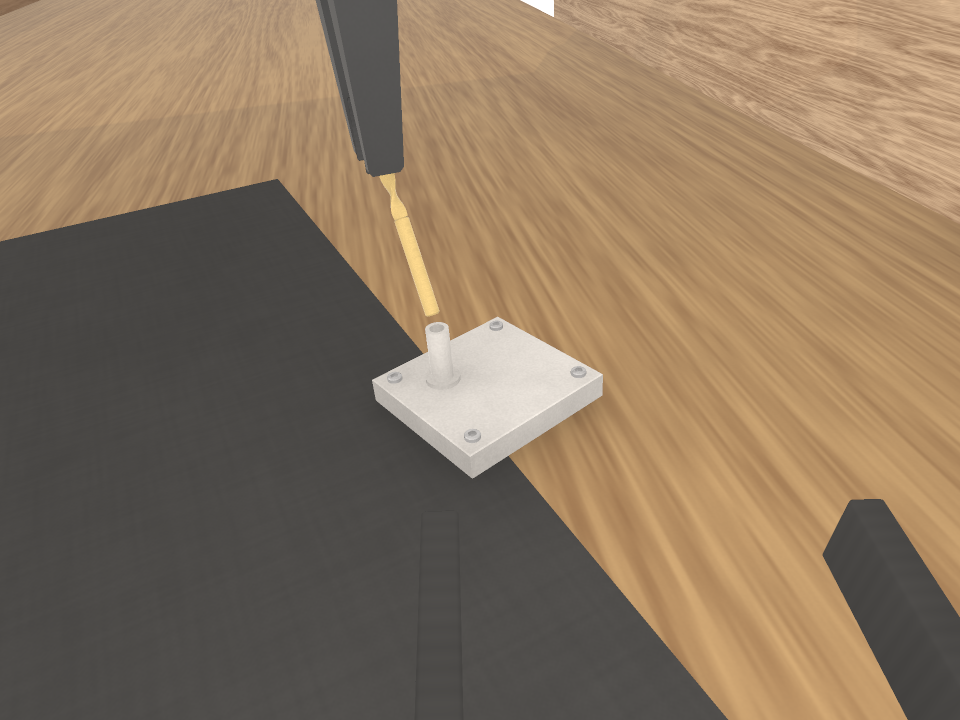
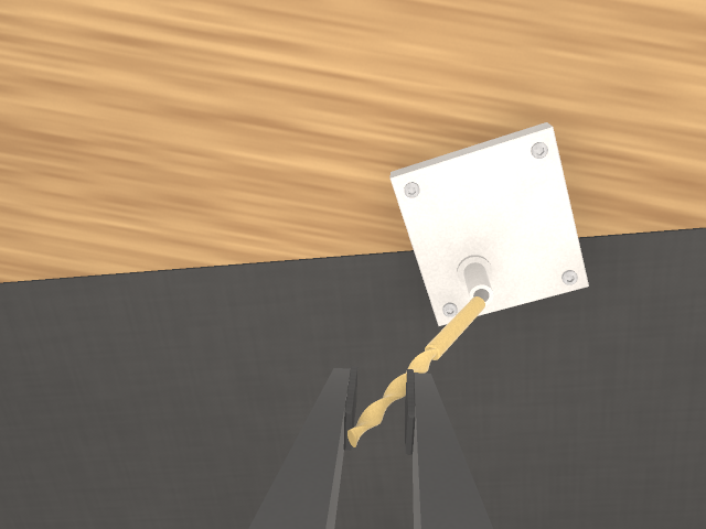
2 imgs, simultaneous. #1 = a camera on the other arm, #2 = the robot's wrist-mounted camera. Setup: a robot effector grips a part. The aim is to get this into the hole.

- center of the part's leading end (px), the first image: [433, 314]
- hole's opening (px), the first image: [436, 328]
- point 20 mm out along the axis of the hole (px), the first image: [429, 270]
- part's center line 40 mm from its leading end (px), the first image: [390, 187]
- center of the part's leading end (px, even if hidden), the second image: [478, 302]
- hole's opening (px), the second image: [481, 295]
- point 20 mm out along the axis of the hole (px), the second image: [490, 327]
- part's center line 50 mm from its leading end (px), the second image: [393, 394]
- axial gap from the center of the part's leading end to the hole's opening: 0.0042 m
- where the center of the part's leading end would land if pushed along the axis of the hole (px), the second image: [477, 296]
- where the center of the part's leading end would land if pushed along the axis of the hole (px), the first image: [434, 326]

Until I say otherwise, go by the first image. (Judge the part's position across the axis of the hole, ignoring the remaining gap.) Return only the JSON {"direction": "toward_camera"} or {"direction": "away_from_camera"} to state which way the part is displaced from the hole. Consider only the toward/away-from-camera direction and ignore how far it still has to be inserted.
{"direction": "away_from_camera"}

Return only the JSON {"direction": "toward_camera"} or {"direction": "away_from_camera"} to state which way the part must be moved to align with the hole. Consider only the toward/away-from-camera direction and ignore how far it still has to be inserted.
{"direction": "toward_camera"}

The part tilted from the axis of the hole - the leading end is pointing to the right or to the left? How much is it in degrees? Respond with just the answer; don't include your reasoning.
right, 11 degrees

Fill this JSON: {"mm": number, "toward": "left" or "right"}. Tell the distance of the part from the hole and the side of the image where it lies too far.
{"mm": 0.6, "toward": "left"}

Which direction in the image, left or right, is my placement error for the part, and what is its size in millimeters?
Left, 0.6 mm

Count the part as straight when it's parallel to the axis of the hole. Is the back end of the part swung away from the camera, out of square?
Yes
